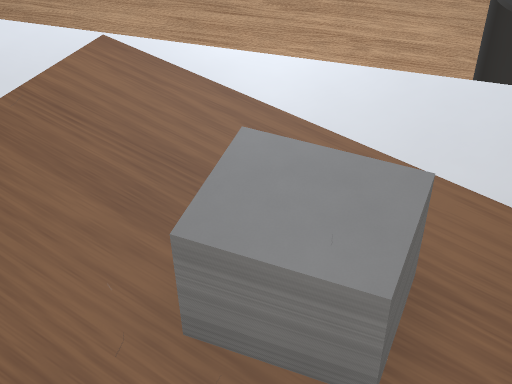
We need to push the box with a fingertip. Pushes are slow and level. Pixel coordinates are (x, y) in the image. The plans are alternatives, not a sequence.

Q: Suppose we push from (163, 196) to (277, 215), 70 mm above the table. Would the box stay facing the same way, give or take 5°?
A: Yes

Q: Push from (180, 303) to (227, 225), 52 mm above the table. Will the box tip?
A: No

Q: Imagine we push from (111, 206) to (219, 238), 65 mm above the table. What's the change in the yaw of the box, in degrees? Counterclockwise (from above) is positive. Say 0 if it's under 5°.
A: 11

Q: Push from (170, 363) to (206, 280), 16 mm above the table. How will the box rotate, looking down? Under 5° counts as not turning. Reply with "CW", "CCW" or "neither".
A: CW
